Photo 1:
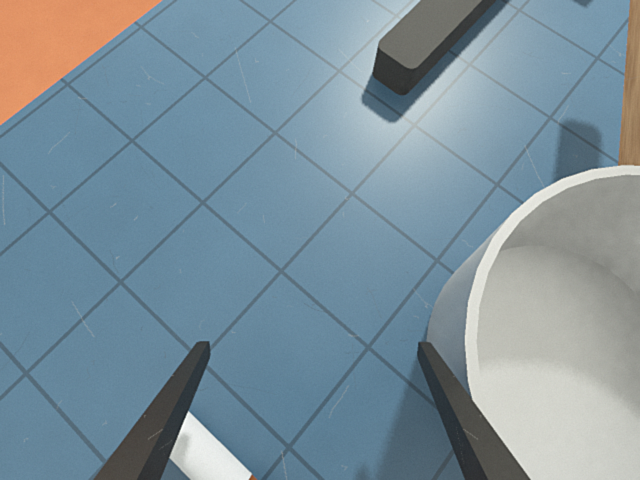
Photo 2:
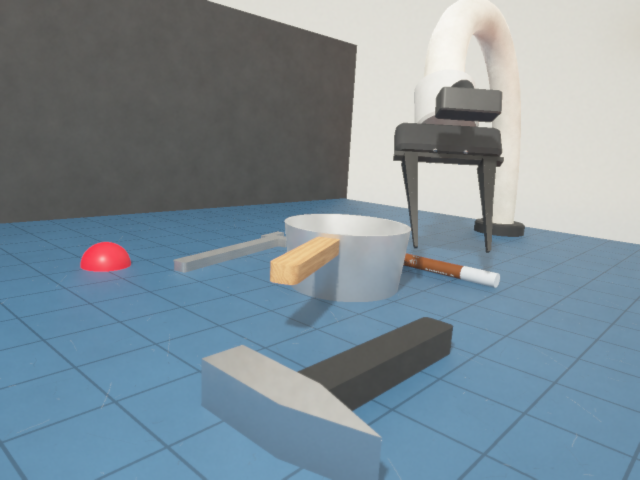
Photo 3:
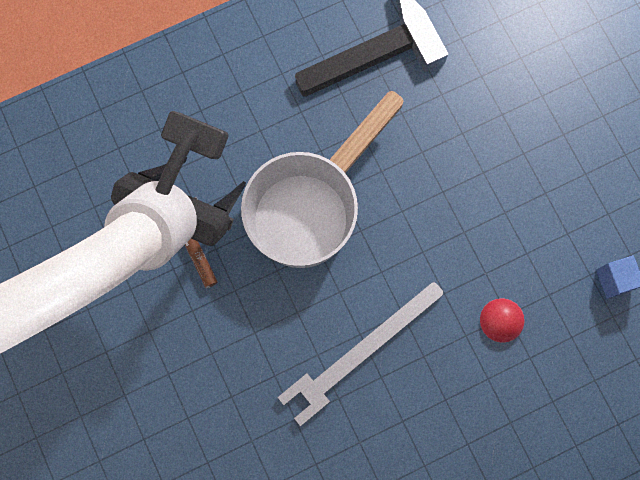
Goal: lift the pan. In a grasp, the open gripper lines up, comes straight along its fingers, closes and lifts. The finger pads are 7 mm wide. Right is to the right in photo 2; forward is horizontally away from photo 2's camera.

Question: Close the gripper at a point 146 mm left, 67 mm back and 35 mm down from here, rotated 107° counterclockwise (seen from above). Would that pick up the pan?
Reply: No
